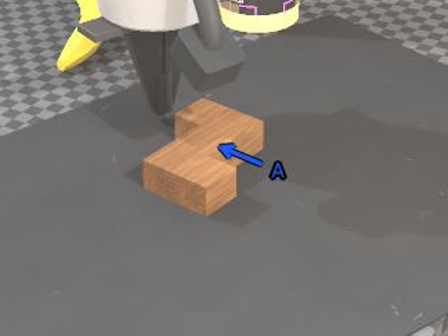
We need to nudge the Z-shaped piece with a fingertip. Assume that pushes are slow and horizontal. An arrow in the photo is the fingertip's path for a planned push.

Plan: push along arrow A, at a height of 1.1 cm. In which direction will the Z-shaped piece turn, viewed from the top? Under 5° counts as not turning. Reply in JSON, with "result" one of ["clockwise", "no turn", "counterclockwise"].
{"result": "counterclockwise"}
